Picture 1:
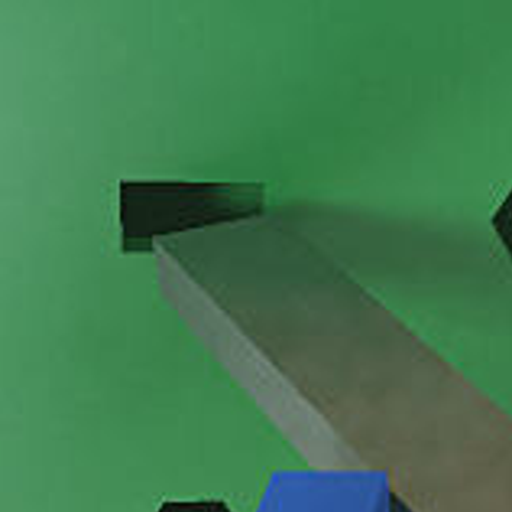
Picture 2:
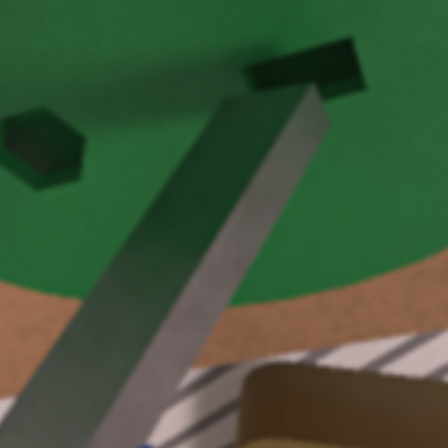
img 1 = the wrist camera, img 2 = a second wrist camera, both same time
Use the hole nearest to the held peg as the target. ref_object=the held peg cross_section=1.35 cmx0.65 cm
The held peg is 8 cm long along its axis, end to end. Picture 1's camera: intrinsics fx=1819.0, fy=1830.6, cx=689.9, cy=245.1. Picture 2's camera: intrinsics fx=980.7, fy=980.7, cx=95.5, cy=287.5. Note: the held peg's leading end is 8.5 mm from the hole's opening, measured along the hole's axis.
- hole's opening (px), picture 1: (192, 217)
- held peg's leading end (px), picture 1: (218, 252)
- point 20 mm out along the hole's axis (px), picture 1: (185, 288)
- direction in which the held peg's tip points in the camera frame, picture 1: [-0.53, -0.32, 0.79]
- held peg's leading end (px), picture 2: (276, 111)
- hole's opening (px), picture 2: (303, 78)
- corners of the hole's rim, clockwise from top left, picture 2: (240, 67), (352, 35), (367, 90), (258, 118)
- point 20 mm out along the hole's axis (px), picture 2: (296, 157)
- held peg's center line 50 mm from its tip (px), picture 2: (95, 395)
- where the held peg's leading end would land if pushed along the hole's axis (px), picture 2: (280, 79)
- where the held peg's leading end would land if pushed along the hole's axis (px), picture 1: (220, 224)

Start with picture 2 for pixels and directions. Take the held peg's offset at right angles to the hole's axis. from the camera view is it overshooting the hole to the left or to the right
to the left

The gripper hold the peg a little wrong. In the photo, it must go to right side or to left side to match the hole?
Right side

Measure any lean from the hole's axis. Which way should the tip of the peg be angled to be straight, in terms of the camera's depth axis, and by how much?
Away from the camera, 10°

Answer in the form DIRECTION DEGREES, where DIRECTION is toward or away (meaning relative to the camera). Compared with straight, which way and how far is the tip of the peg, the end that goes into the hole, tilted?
toward 10

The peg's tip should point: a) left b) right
a
